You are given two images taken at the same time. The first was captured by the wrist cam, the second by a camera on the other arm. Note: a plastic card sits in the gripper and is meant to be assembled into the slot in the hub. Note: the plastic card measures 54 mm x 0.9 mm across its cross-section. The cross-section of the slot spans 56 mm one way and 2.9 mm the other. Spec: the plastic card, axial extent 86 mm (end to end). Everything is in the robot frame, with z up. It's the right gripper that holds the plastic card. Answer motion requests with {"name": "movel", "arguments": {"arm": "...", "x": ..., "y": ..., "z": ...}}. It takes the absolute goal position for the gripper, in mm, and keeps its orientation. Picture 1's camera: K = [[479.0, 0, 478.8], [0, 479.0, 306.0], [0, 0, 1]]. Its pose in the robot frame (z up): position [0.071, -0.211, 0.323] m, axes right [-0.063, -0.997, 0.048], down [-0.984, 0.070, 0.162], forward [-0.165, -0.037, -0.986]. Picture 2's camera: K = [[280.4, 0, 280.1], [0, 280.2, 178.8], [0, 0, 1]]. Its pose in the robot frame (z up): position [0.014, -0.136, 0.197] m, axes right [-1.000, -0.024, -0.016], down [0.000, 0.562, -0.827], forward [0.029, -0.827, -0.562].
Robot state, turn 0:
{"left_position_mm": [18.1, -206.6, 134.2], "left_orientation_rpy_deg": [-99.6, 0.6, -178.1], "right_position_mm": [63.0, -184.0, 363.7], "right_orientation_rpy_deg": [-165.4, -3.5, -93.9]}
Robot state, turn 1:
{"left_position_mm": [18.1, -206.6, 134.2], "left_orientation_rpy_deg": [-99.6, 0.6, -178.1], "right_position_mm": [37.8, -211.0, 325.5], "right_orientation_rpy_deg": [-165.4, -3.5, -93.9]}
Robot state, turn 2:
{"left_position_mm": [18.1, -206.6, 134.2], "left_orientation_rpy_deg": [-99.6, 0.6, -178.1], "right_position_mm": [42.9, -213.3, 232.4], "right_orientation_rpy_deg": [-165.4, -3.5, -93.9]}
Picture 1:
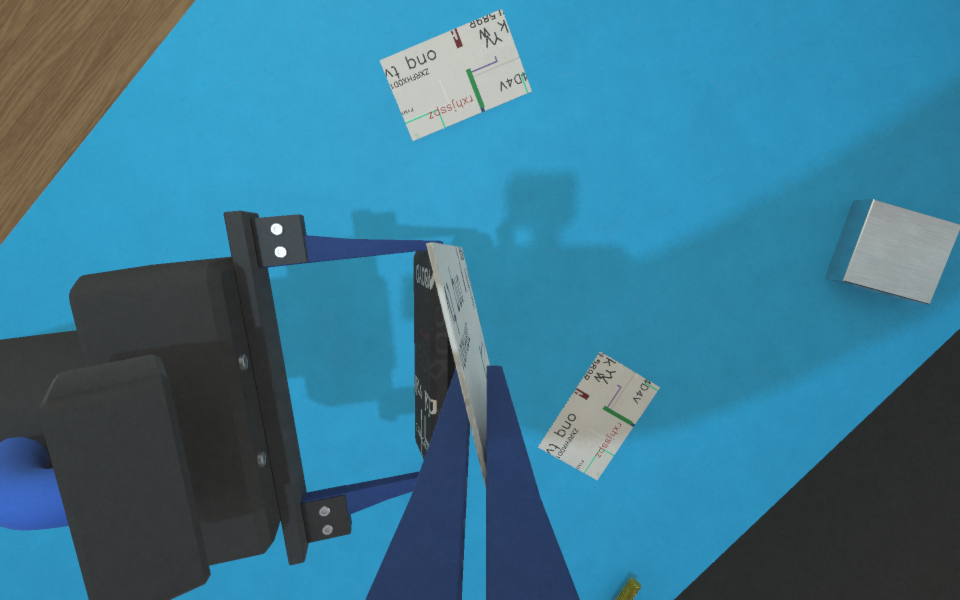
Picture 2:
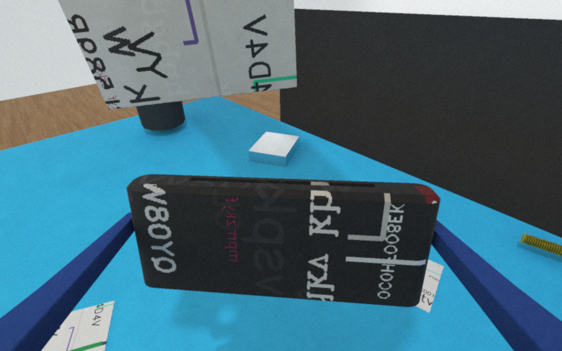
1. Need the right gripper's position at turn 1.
[37.8, -211.0, 325.5]
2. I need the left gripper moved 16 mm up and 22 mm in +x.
{"name": "movel", "arguments": {"arm": "left", "x": 40.1, "y": -206.6, "z": 150.2}}
